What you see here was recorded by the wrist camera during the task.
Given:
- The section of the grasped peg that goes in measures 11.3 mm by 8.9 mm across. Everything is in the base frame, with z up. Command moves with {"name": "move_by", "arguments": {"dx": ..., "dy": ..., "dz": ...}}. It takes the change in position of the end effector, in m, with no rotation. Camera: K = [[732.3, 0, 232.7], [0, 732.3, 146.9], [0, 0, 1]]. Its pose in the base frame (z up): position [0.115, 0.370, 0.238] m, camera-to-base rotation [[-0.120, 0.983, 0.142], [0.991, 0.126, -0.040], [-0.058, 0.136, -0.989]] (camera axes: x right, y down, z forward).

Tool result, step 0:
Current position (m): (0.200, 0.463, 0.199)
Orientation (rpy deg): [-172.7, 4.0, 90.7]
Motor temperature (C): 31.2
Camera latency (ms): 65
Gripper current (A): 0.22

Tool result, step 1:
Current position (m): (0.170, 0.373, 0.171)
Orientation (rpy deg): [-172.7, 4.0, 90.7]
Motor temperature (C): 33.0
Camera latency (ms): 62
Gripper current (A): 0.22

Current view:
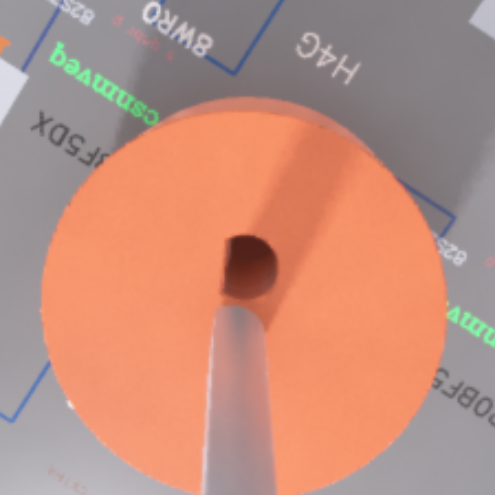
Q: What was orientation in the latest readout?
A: [-172.7, 4.0, 90.7]
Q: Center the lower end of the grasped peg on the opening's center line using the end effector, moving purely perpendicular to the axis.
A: {"name": "move_by", "arguments": {"dx": -0.011, "dy": 0.001, "dz": 0.000}}
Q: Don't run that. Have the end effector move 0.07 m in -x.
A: {"name": "move_by", "arguments": {"dx": -0.070, "dy": 0.000, "dz": 0.000}}
